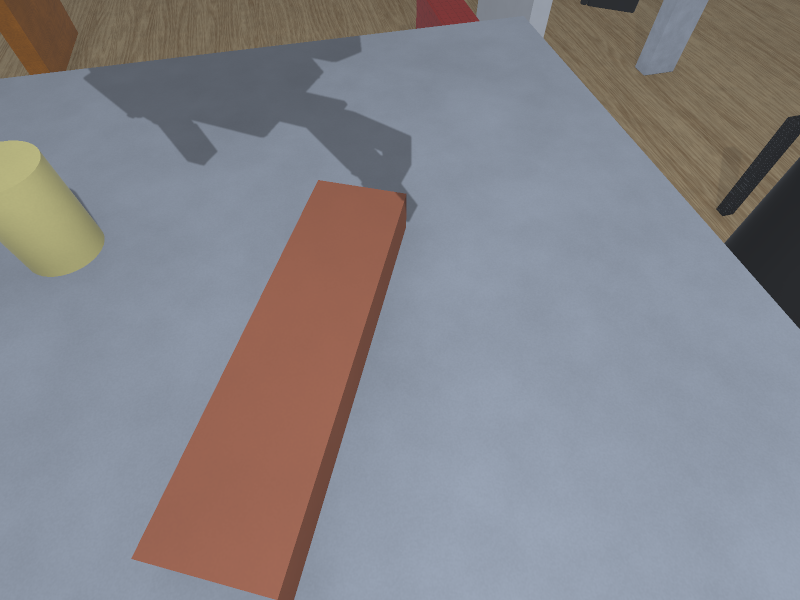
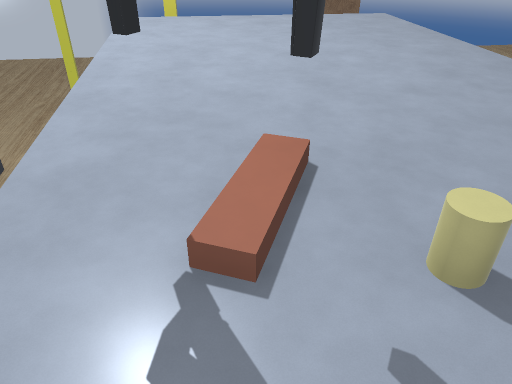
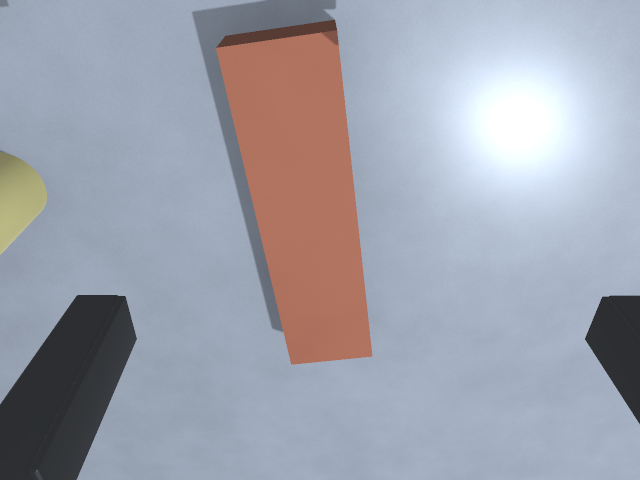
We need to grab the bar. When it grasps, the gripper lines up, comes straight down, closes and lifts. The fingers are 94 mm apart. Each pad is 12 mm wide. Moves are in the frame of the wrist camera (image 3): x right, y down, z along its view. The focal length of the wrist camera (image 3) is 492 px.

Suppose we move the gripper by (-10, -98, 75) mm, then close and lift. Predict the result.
A finger catches its edge, and pushes it aside.

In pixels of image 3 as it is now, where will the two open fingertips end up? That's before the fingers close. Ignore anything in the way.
(185, 9) and (449, 11)
